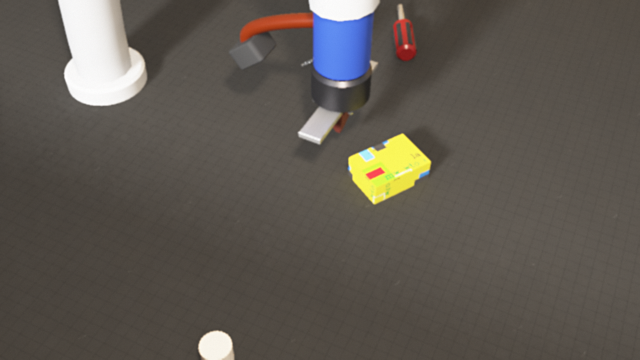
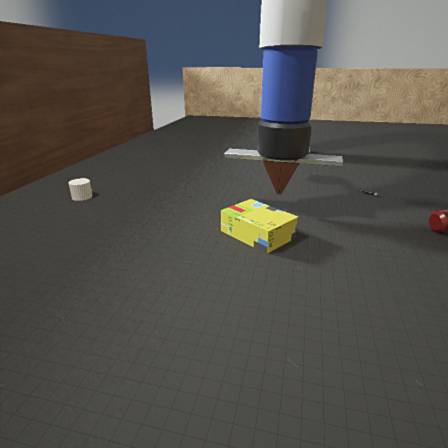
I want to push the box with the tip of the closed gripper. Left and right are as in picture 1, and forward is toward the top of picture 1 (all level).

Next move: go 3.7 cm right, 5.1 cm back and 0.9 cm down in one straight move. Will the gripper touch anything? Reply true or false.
true
